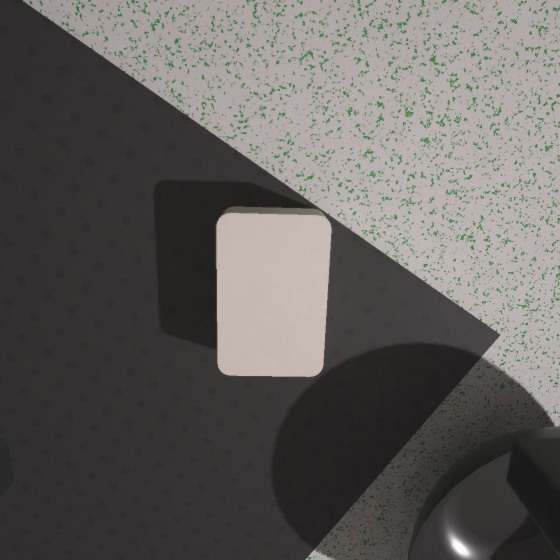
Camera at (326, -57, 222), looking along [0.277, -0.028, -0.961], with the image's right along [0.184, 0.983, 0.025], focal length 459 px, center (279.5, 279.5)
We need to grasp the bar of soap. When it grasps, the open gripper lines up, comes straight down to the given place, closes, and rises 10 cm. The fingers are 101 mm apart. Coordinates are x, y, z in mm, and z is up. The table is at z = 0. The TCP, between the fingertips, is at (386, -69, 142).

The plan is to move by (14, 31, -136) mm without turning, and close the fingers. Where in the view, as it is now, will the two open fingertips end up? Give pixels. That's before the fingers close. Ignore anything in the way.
(231, 292) and (433, 294)

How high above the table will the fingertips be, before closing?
6 mm

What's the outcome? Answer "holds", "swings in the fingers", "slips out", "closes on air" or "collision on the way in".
collision on the way in

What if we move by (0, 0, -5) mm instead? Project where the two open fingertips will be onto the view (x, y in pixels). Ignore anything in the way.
(25, 443) and (495, 444)
